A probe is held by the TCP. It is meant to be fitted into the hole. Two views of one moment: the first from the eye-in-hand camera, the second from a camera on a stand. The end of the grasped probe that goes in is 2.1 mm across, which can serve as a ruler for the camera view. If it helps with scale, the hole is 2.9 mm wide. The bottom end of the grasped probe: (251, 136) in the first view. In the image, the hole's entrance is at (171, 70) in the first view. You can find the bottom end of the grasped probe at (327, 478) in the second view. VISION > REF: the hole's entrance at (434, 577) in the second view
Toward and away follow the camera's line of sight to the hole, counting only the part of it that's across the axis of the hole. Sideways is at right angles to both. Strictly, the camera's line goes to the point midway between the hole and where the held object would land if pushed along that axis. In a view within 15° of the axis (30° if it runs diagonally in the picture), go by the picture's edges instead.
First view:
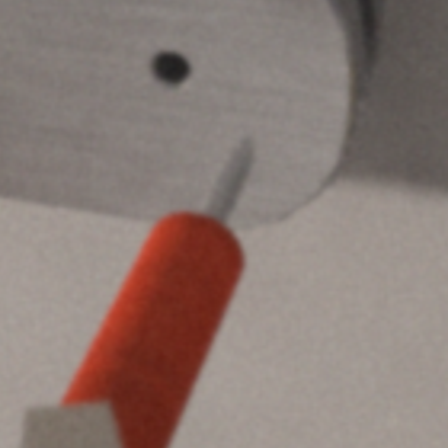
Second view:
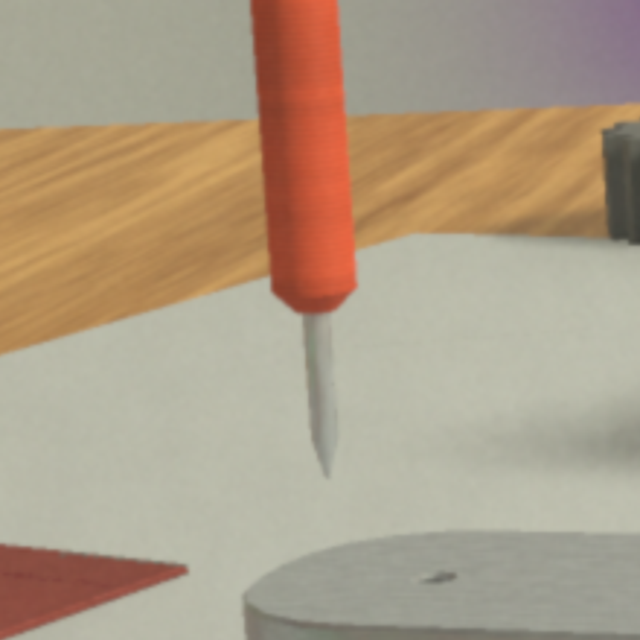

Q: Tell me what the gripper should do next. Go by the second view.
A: Shift the probe 0.75 cm right and 0.34 cm to the near side. Then slide it straight in.
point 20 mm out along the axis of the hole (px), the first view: (89, 214)
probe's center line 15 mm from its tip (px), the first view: (194, 256)
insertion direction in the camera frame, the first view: [0.32, -0.50, 0.80]
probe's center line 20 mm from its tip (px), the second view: (309, 219)
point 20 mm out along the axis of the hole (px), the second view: (415, 319)
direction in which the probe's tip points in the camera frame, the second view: [0.05, 0.98, 0.20]
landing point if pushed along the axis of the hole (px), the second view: (335, 575)
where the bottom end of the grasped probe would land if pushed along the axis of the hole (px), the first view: (274, 84)
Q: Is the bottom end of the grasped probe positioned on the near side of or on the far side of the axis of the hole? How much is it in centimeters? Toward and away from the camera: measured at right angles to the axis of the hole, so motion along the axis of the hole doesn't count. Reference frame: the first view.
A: 0.32 cm to the near side
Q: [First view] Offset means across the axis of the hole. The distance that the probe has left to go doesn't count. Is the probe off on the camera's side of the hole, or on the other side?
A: the camera's side
